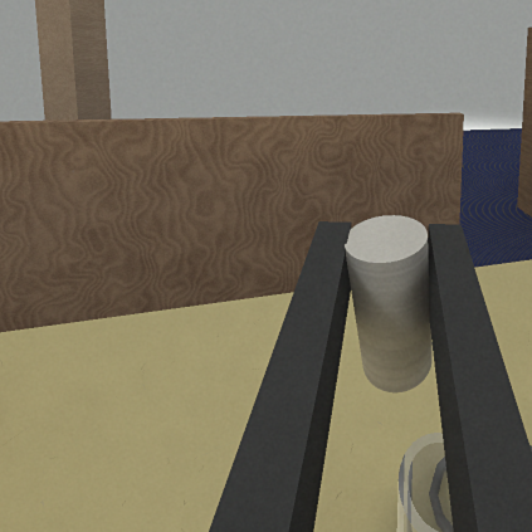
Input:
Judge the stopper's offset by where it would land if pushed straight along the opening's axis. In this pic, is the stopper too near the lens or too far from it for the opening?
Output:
Too near
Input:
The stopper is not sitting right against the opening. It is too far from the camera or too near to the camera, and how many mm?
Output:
Too near to the camera, by 3 mm.
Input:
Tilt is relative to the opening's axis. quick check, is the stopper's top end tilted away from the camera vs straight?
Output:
no
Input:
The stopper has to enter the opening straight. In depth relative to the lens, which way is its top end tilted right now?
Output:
Toward the lens
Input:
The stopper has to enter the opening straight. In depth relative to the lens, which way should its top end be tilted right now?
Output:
Away from the lens
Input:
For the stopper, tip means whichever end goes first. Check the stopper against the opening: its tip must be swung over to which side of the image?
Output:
Left
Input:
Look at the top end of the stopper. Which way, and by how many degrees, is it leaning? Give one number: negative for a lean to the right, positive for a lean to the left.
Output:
+6°
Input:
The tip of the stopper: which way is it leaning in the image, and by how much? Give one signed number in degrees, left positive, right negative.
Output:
-6°
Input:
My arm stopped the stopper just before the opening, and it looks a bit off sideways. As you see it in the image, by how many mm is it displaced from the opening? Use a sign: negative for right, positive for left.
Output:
+16 mm
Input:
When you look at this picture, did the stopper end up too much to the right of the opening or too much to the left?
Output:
left
